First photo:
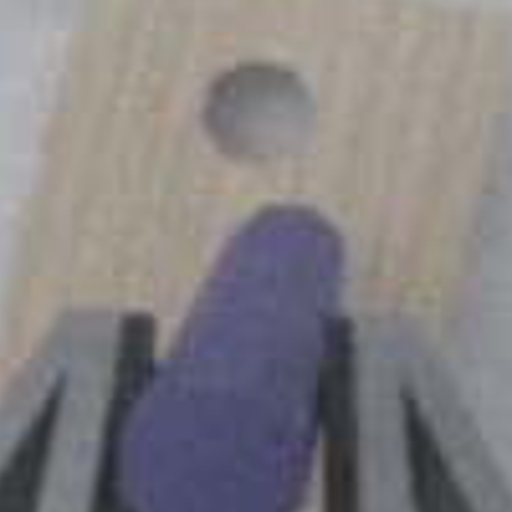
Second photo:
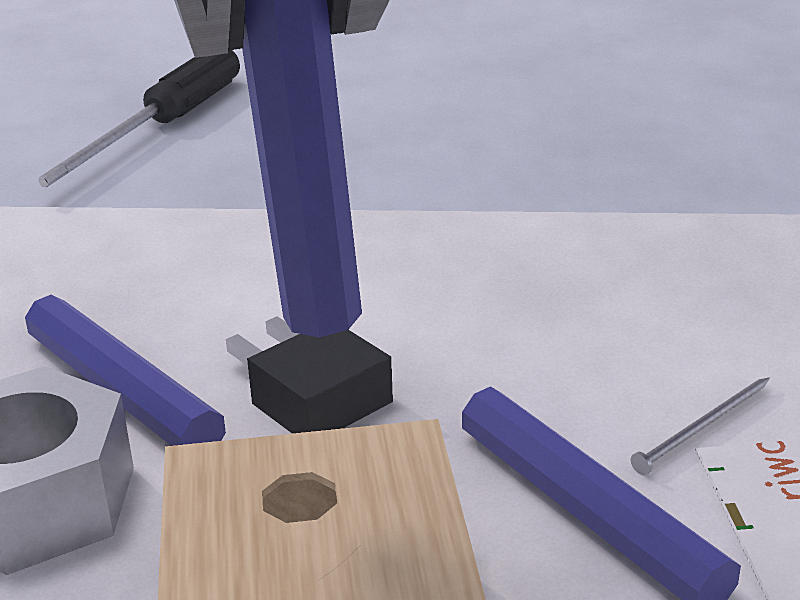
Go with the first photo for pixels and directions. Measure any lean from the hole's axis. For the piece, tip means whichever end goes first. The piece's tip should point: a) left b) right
a

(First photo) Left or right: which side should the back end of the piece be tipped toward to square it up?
Right

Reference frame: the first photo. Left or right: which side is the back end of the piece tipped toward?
Left

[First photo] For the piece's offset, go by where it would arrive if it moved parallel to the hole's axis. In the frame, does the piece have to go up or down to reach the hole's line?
It has to go up in the frame.

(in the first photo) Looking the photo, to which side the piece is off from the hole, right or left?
Right

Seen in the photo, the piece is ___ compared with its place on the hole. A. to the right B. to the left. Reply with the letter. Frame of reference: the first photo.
A
